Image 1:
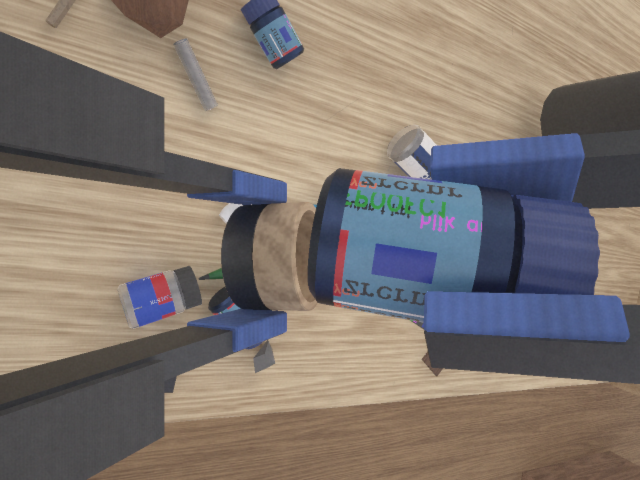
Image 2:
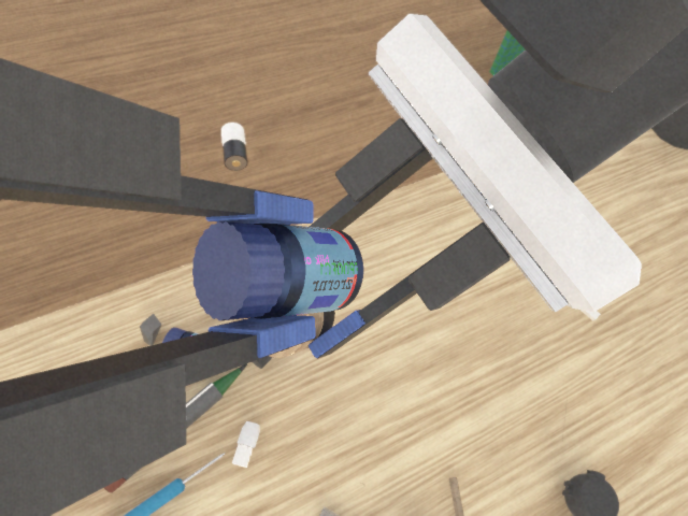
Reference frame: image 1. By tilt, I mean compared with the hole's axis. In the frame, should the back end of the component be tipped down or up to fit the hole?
up

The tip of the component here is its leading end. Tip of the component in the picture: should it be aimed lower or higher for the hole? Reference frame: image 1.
lower

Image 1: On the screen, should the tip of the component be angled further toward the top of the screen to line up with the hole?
No

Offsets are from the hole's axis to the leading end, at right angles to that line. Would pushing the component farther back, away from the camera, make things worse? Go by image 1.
No

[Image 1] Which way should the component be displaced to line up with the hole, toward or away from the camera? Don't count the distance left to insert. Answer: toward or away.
away

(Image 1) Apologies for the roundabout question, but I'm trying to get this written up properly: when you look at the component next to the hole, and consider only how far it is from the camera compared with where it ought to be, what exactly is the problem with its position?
It's too close to the camera

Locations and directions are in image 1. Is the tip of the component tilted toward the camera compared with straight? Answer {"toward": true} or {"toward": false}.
{"toward": true}

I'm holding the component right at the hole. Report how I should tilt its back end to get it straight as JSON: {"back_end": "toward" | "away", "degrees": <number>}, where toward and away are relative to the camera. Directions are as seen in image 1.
{"back_end": "toward", "degrees": 8}

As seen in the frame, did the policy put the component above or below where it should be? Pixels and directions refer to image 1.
Above

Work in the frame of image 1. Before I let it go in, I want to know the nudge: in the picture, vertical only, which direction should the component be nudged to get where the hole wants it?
Down
